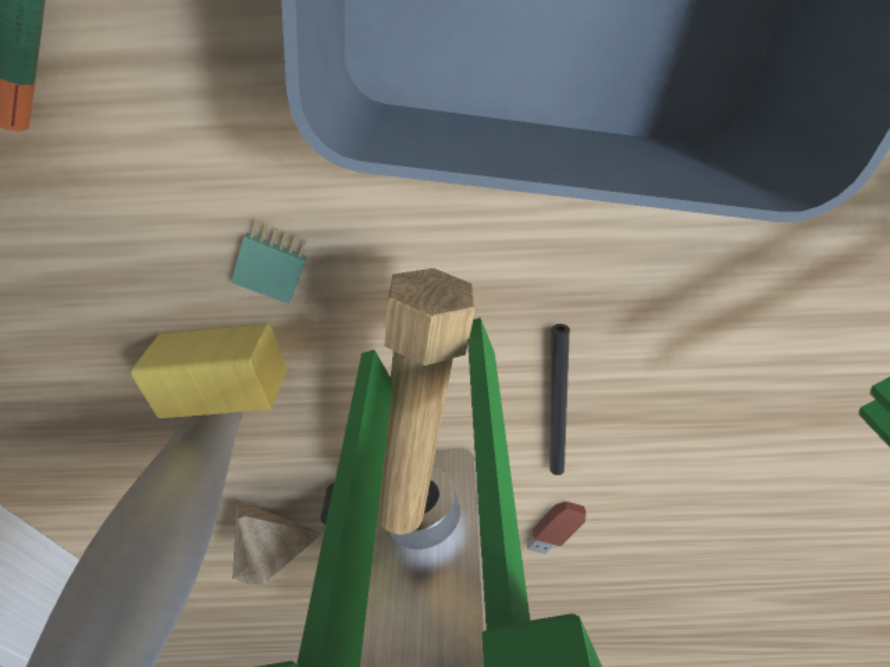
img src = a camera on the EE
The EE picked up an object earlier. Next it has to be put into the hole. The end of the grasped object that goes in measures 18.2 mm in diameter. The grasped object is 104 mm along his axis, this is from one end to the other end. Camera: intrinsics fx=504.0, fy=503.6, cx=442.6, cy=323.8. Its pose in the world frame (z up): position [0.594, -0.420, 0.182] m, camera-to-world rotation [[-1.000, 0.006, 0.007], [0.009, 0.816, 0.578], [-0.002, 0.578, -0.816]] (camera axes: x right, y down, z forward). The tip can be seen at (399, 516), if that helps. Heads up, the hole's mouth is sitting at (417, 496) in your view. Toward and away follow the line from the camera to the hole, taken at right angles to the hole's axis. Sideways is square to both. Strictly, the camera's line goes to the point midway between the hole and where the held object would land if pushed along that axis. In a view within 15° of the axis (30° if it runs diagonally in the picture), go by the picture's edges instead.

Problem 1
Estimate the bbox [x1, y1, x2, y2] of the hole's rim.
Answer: [395, 477, 439, 516]
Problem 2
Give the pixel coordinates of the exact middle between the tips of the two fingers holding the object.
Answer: (428, 350)
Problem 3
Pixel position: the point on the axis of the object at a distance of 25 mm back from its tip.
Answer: (405, 474)
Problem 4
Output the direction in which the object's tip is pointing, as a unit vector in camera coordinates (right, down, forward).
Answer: [-0.14, 0.82, 0.56]
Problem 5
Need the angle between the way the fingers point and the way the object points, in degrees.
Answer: 91
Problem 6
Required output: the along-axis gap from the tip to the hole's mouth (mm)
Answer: 7.0
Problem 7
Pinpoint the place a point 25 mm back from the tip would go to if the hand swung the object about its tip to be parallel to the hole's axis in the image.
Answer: (383, 475)
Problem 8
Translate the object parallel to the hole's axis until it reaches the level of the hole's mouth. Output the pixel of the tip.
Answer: (403, 526)
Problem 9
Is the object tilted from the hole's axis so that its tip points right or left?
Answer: Left
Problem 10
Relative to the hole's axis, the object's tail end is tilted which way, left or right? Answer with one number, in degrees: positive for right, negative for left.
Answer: 18
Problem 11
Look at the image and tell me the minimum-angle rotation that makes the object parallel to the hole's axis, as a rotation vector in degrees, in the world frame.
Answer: [-1, 0, 18]
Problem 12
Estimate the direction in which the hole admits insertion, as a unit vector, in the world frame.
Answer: [-0.18, 0.98, 0.00]
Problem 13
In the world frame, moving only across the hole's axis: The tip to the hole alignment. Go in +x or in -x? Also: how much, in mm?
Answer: 4.8 mm -x
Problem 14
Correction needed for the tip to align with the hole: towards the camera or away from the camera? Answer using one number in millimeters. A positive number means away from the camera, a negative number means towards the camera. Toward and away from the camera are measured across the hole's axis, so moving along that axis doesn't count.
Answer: 10.8
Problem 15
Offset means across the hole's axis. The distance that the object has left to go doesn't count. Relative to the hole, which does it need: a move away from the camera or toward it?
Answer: away
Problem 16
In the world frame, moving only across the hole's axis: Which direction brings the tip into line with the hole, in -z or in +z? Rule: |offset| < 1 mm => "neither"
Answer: -z
